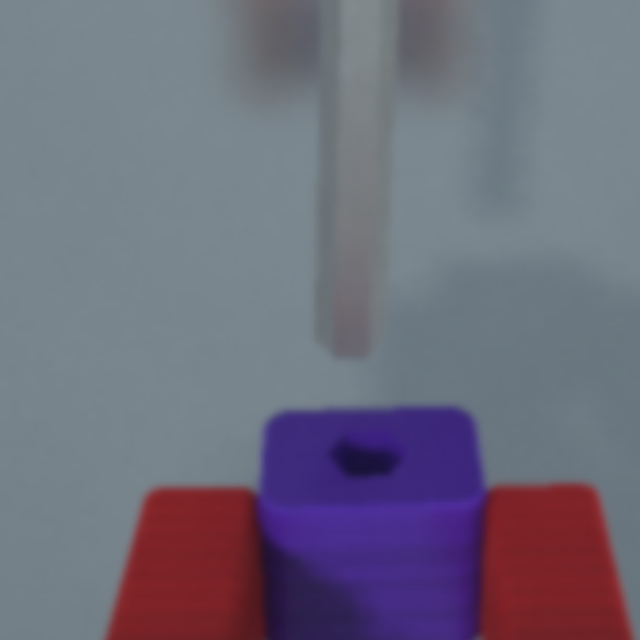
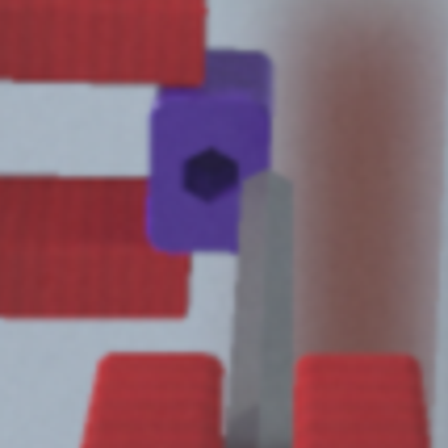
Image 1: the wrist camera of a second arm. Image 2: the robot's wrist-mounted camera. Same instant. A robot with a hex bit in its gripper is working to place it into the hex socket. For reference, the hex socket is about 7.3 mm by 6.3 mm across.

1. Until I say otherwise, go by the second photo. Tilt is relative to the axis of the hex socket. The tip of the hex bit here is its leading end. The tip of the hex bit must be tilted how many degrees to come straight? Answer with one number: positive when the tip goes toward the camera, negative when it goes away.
-2°

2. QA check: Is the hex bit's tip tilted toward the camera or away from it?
The tip is tilted 2° toward the camera.

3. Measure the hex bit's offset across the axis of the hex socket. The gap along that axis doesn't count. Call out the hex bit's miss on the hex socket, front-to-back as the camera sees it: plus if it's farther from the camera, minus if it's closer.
-2 mm

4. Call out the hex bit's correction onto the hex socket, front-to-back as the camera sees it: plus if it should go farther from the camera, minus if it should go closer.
+2 mm

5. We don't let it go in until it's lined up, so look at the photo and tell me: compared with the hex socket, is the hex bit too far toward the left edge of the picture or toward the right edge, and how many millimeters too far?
Toward the right edge, 7 mm
